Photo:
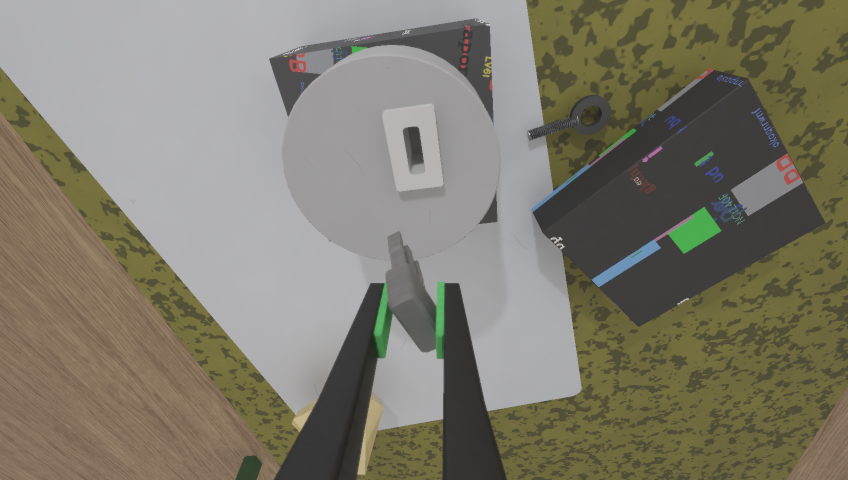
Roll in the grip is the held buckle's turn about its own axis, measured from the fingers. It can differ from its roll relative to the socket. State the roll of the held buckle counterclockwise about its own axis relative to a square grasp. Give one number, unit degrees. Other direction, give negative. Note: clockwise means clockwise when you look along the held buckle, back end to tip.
23.9
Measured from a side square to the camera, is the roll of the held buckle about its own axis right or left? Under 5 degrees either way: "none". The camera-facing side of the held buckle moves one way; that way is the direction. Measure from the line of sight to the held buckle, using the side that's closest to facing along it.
left
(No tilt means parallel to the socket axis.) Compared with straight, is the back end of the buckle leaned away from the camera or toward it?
Toward the camera
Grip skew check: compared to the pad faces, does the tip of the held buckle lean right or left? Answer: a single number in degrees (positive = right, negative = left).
-11.9
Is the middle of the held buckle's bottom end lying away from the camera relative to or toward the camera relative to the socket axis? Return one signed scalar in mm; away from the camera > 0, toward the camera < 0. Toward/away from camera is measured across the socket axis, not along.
23.9
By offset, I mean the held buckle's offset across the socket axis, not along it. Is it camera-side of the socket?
No.
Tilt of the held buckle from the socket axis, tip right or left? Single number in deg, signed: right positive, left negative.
-8.8
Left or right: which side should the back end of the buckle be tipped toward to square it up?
Left
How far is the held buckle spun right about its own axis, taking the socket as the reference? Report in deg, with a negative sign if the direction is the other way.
-18.0
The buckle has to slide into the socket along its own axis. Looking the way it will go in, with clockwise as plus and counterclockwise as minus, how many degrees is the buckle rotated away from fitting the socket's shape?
-18.0°
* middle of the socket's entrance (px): [414, 151]
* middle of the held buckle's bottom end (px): [403, 250]
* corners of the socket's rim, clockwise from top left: [402, 128], [418, 125], [425, 173], [410, 175]
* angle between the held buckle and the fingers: 12.4 degrees
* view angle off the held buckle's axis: 31.7 degrees
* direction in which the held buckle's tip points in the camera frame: [-0.15, -0.49, 0.86]
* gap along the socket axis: 28.1 mm
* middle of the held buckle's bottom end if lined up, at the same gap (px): [411, 184]
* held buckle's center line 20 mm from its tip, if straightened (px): [399, 289]
